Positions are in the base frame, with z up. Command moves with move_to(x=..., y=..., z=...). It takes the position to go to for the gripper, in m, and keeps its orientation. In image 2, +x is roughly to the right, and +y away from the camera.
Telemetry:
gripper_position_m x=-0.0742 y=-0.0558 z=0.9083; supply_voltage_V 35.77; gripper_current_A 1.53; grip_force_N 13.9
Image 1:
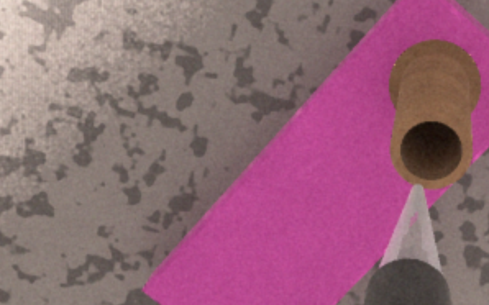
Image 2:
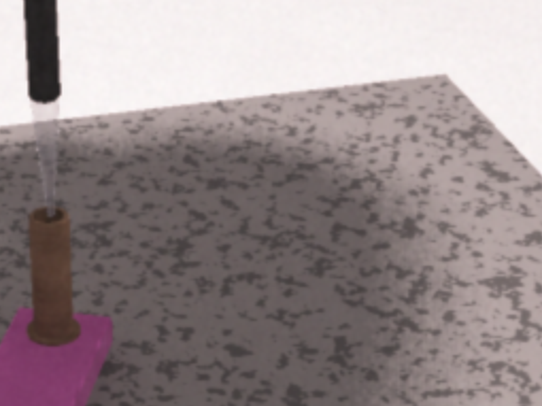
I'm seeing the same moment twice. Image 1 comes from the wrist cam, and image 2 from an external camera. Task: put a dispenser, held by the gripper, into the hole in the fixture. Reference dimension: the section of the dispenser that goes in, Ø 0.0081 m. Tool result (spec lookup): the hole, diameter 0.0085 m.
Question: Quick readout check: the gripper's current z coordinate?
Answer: 0.9083
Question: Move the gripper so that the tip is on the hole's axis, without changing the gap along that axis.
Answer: move_to(x=-0.0742, y=-0.0507, z=0.9083)
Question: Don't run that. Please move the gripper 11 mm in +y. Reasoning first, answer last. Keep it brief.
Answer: Now at x=-0.0742 y=-0.0558 z=0.9083
Move by x=0.0000 y=0.0110 z=0.0000
x: -0.0742 + 0.0000 = -0.0742
y: -0.0558 + 0.0110 = -0.0448
z: 0.9083 + 0.0000 = 0.9083
Answer: move_to(x=-0.0742, y=-0.0448, z=0.9083)
